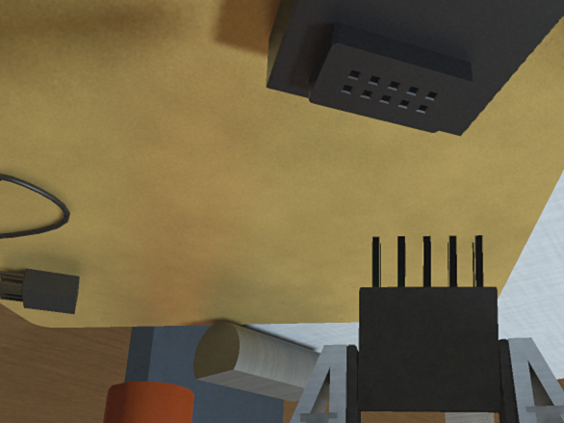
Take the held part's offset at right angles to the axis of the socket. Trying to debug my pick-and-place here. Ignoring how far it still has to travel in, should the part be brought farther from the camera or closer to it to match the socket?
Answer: Farther
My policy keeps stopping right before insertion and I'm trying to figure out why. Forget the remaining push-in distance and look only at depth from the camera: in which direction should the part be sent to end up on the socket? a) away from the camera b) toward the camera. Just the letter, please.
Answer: a
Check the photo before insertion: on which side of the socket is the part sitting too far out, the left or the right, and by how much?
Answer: The right, 6.6 mm
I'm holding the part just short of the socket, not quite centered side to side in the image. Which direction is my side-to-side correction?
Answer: Leftward.
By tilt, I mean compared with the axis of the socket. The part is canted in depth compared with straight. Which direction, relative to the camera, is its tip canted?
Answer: Toward the camera
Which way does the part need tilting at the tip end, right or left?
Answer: Left
